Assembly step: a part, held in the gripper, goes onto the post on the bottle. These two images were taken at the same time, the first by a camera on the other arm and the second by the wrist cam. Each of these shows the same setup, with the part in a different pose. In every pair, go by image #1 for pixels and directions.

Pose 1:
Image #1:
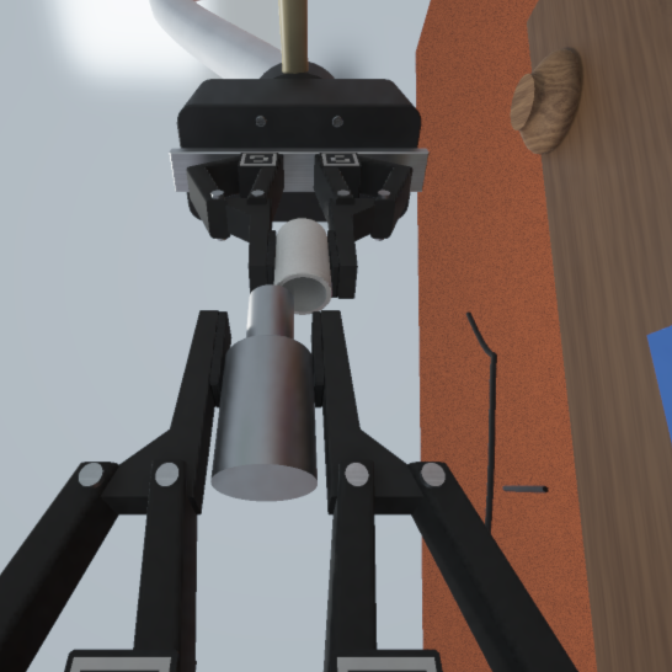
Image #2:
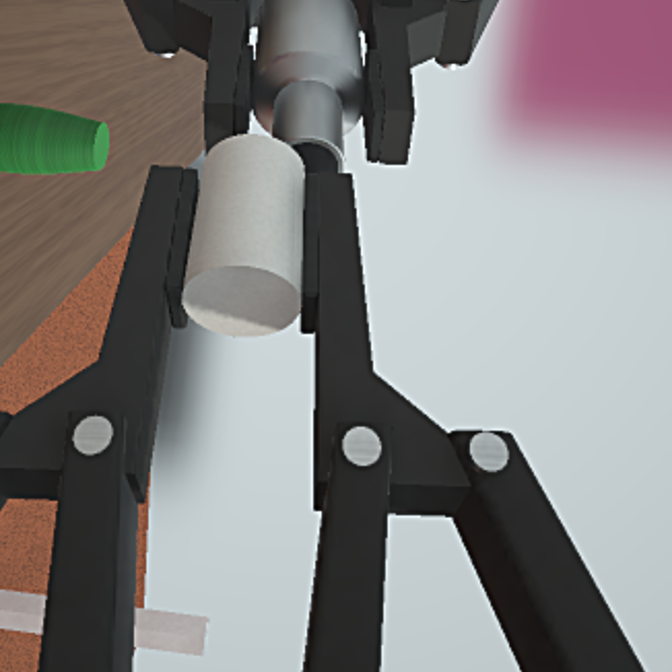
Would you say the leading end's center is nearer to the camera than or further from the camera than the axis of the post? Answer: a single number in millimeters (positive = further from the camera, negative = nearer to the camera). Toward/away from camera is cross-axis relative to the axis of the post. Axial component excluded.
-0.1

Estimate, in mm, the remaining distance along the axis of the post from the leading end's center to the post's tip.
1.5 mm

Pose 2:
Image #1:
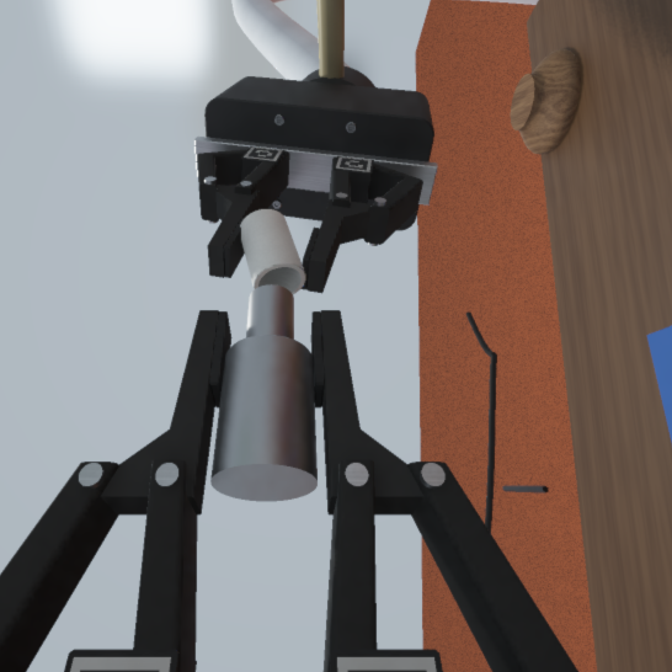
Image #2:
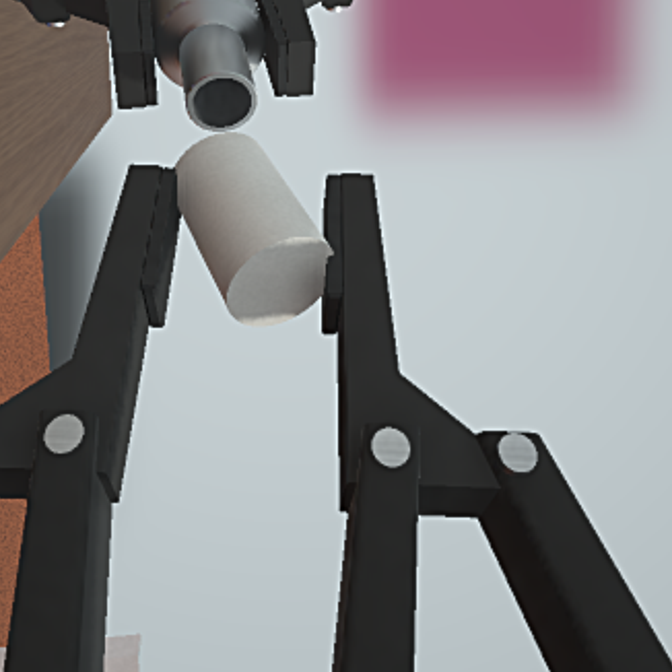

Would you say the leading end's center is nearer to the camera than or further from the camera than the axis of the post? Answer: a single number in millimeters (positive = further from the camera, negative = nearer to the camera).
+6.2

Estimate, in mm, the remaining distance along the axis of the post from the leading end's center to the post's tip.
12.1 mm

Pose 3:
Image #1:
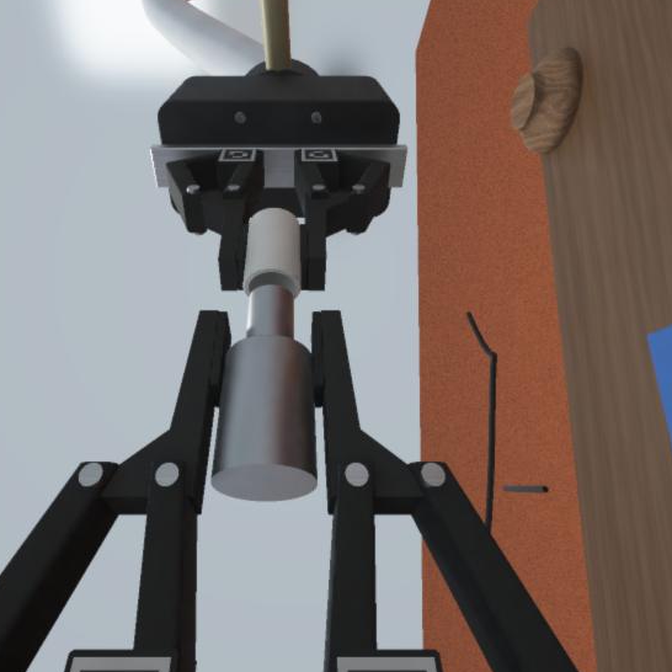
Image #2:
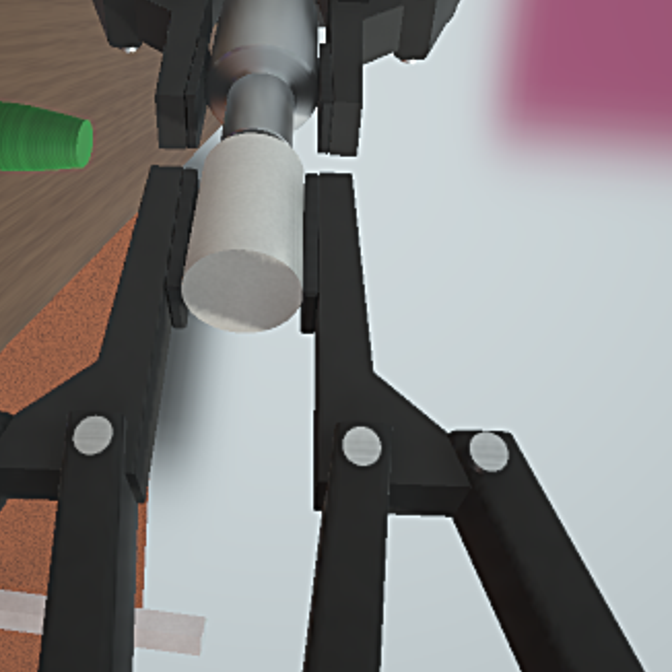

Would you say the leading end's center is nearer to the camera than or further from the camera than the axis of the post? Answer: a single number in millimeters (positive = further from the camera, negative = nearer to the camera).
0.0

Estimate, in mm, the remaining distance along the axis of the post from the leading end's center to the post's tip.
4.2 mm

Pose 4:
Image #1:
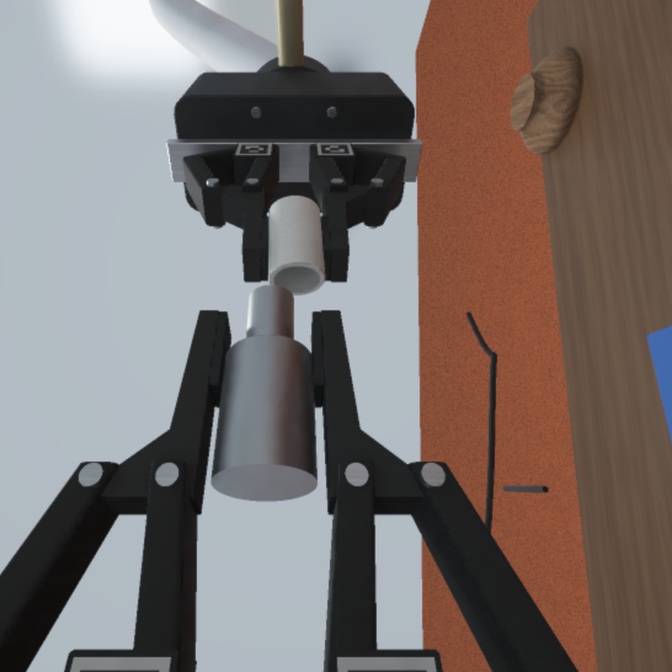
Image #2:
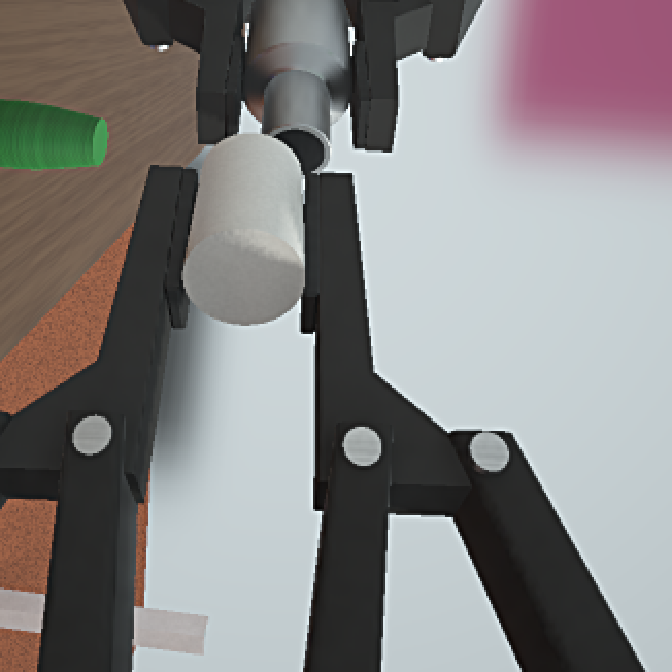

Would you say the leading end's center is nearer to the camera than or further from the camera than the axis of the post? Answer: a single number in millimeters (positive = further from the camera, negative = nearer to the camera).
-0.4

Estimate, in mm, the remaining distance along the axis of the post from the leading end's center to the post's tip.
7.2 mm
